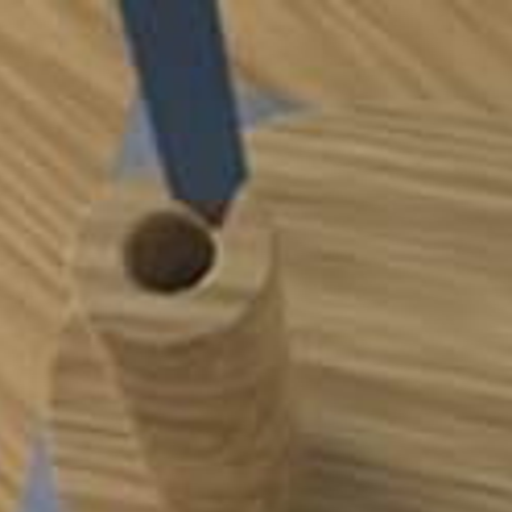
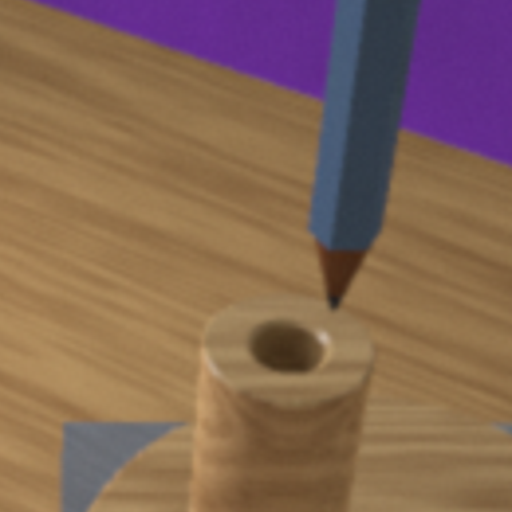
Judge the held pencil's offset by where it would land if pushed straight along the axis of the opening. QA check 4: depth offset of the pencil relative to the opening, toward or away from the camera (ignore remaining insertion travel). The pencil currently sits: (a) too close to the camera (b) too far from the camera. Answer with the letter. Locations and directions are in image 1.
a

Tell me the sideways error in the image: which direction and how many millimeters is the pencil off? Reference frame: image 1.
Right, 6 mm

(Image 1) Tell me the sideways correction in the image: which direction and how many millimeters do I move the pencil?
Left, 6 mm
